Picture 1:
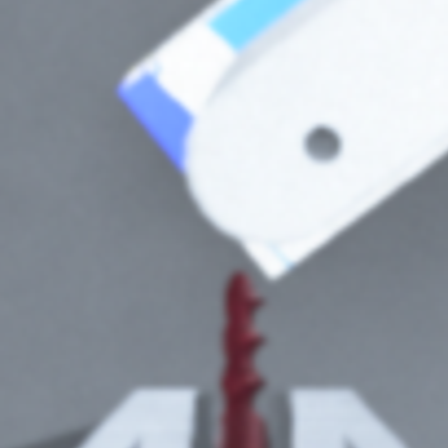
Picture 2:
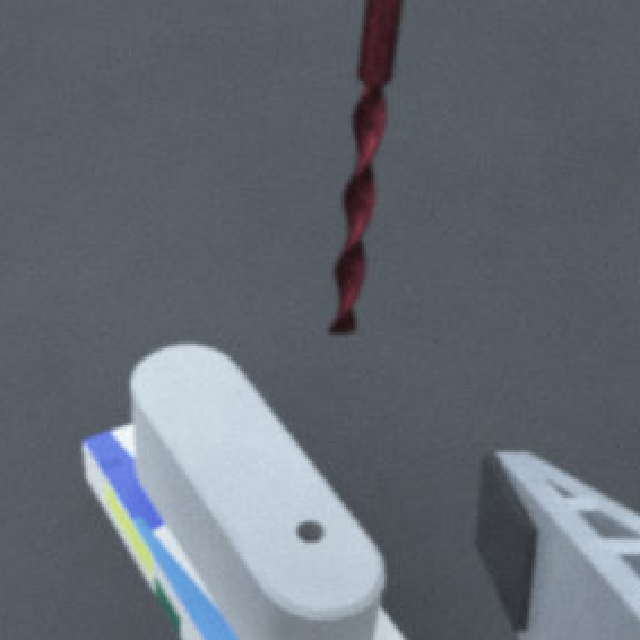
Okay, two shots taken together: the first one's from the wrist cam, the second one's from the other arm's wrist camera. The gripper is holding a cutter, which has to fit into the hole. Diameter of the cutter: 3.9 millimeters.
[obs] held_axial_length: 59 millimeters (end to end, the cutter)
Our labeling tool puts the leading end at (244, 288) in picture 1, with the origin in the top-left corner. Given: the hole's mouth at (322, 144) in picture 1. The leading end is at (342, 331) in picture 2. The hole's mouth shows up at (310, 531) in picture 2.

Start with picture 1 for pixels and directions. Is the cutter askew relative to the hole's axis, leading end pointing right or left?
Left

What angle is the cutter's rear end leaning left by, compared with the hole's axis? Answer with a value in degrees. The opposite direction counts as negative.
-6.6

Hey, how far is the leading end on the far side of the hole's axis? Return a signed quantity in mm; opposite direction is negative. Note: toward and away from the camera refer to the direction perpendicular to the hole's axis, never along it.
2.6
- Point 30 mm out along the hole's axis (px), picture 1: (295, 228)
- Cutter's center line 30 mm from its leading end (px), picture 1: (243, 417)
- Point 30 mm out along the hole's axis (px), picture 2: (325, 387)
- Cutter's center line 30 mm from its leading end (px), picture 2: (371, 102)
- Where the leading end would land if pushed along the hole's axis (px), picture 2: (317, 550)
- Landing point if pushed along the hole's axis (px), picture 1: (291, 158)
